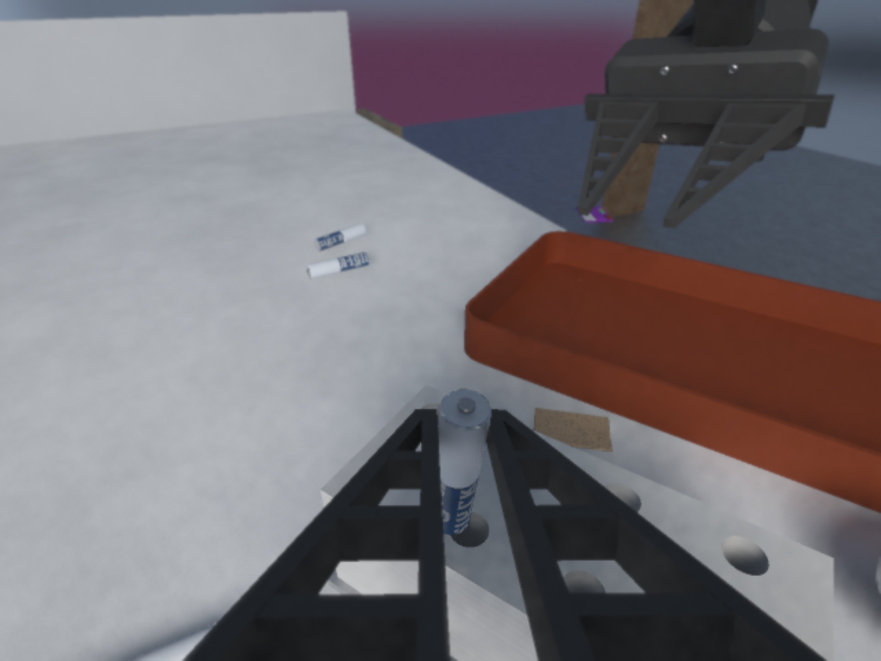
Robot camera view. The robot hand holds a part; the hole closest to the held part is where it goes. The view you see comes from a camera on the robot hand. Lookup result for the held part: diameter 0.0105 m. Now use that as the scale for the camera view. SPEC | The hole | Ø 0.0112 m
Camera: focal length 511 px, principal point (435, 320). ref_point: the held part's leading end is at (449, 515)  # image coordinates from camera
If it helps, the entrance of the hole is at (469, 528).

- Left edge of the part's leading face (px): (430, 513)
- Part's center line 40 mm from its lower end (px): (464, 419)
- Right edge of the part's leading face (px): (469, 517)
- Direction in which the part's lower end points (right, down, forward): [-0.06, 0.75, 0.66]
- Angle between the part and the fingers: 61°
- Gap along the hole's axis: 11 mm
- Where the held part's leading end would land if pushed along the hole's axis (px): (449, 541)
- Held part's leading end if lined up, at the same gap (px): (470, 503)
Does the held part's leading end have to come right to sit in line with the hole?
Yes
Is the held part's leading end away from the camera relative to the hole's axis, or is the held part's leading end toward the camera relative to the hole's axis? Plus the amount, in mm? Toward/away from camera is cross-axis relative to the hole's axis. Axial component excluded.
Toward, 4 mm
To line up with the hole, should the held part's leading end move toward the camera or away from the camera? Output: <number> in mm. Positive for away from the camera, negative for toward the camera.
4
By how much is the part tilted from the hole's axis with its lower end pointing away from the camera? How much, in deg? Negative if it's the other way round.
8
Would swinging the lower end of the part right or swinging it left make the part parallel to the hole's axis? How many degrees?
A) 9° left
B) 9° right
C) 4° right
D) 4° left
C
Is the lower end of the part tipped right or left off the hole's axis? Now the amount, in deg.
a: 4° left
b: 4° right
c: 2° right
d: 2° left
a
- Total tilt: 9°
